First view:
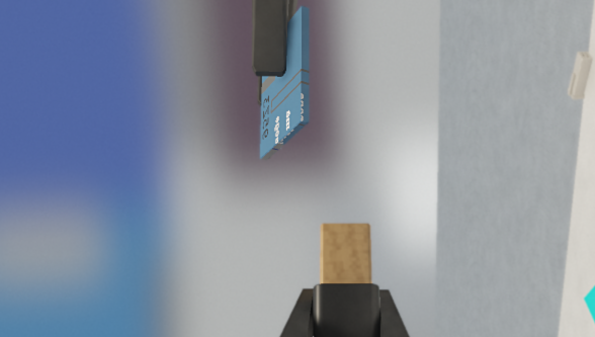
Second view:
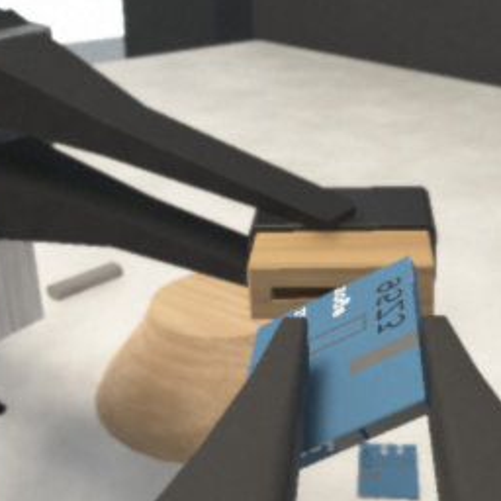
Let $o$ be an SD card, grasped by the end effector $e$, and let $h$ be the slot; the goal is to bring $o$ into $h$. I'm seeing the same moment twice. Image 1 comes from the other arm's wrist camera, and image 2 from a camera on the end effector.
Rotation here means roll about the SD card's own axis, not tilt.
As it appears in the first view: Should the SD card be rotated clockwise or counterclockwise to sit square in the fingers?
counterclockwise

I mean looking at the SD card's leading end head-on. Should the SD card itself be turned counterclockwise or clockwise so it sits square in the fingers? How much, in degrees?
counterclockwise, 28°

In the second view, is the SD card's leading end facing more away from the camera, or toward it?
away

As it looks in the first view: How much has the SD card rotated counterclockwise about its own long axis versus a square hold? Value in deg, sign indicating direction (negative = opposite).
-28
